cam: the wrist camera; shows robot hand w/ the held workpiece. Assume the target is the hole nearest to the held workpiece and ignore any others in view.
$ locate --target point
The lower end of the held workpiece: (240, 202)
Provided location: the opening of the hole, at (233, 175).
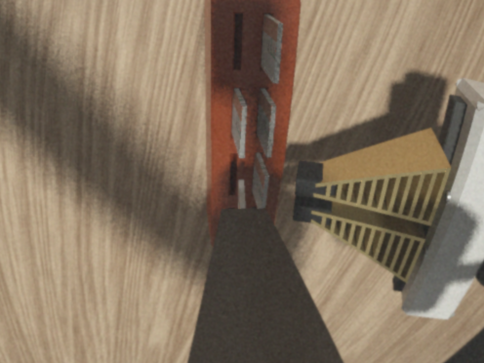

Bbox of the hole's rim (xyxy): [229, 154, 237, 195]
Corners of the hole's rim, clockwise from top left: (231, 154), (237, 154), (235, 195), (229, 195)
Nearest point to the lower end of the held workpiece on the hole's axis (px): (242, 212)
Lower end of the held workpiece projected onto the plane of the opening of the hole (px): (231, 166)
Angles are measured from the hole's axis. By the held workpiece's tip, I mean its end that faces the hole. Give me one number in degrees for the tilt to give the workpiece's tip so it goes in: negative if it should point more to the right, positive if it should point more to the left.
+7°
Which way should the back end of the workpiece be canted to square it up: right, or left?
It should be canted right.
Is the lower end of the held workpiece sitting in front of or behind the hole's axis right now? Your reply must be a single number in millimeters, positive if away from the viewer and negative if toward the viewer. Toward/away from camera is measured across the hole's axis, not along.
-5.8
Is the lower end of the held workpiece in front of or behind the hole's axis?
In front
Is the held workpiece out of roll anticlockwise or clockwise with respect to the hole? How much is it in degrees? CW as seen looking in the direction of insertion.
2° anticlockwise
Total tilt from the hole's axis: 7°
